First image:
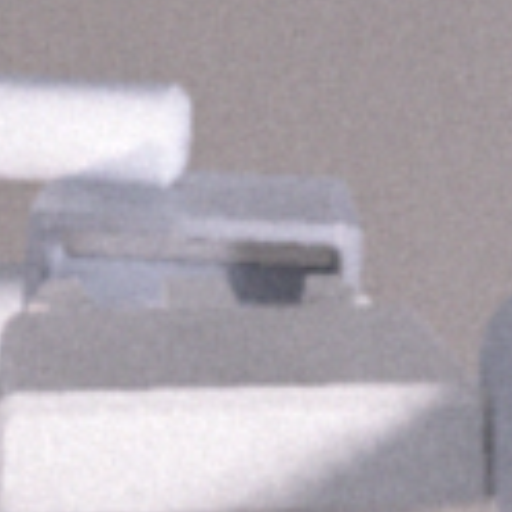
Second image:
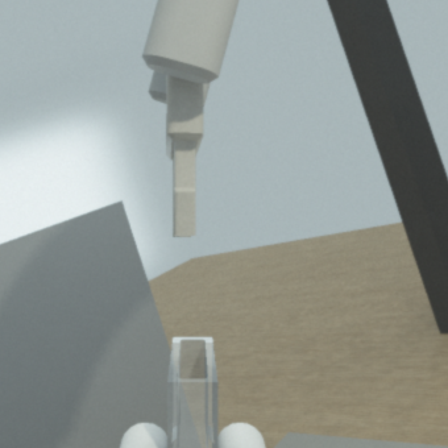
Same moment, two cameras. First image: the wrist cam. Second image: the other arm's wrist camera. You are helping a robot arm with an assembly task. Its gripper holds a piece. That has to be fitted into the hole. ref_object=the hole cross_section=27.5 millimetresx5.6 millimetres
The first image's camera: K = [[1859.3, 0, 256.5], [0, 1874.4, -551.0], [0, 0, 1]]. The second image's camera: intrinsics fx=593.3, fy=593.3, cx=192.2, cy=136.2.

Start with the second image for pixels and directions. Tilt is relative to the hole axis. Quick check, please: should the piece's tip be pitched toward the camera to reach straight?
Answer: No
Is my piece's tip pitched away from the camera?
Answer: No.
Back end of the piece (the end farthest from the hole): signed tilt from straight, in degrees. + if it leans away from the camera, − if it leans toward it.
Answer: 5.8°
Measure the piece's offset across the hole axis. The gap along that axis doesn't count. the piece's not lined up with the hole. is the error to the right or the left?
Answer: to the left
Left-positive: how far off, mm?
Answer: 2.0 mm
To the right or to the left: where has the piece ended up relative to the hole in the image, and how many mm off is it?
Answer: To the left, 2.0 mm
